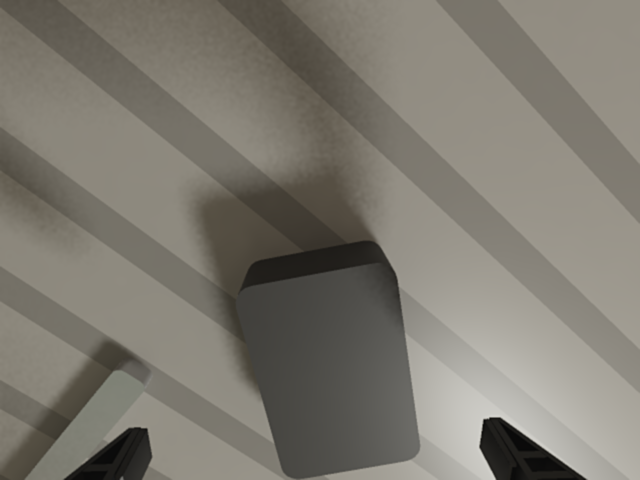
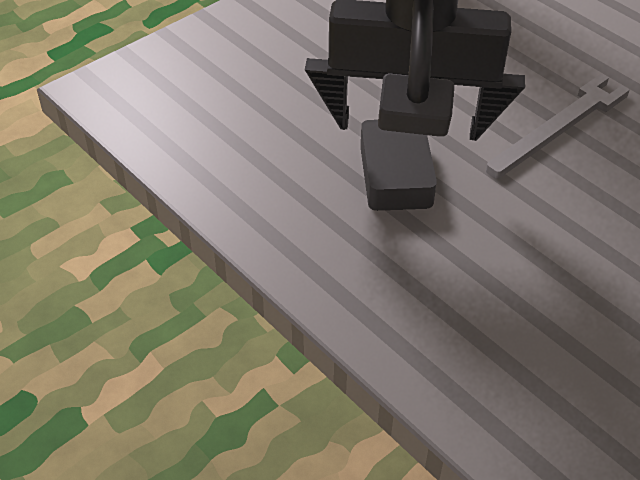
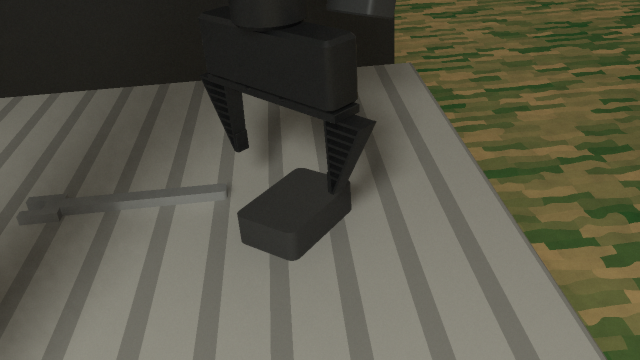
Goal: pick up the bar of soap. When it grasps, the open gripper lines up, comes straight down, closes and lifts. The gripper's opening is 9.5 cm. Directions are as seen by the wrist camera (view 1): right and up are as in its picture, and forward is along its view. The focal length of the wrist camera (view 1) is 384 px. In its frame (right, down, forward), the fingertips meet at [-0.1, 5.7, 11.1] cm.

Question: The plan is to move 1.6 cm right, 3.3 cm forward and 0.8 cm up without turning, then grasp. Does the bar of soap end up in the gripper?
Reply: Yes.

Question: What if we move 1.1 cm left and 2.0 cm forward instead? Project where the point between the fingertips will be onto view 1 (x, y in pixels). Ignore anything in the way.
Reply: [285, 406]

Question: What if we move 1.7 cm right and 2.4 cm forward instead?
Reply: [365, 401]
